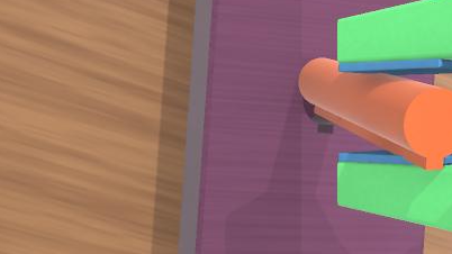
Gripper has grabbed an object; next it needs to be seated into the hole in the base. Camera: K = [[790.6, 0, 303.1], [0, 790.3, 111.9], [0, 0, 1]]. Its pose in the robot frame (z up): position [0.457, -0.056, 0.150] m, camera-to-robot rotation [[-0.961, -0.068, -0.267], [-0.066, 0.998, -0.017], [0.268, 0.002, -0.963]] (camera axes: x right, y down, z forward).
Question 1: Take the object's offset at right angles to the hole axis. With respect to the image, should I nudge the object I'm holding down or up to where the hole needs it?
down
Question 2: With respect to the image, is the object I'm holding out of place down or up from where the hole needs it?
up
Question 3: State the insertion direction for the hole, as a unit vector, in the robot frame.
[0.00, 0.00, -1.00]
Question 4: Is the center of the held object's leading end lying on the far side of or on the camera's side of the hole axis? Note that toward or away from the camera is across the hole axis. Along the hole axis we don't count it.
Camera's side
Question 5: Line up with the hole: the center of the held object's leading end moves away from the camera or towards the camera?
Away
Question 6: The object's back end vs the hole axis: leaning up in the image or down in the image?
Down
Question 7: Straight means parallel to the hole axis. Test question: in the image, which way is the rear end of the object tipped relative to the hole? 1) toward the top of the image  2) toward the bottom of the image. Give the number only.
2
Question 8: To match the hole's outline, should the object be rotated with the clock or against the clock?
with
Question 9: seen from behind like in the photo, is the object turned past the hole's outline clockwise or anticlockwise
anticlockwise
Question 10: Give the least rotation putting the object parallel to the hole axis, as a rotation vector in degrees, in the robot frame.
[8, 0, 0]
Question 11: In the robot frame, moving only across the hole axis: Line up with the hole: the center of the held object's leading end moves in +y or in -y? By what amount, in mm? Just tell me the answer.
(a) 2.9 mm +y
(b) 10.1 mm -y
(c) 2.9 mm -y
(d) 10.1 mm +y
a
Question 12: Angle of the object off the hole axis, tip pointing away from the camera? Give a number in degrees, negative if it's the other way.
1
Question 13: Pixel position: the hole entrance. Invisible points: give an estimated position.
[327, 100]
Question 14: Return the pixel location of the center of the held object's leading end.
[321, 81]
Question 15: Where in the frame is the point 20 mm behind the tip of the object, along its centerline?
[360, 95]
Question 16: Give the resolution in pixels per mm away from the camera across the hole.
5.7
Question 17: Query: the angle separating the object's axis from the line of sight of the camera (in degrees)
17
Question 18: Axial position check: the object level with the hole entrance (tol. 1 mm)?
Yes
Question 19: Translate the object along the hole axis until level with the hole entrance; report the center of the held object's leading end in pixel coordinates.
[320, 81]
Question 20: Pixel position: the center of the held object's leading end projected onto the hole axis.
[329, 99]
